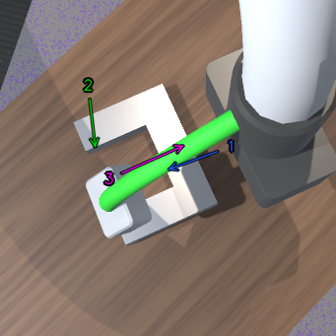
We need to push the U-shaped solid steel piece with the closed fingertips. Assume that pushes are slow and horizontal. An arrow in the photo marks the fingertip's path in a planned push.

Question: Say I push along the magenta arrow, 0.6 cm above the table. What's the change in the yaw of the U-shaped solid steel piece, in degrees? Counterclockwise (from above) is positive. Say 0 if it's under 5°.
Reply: 0
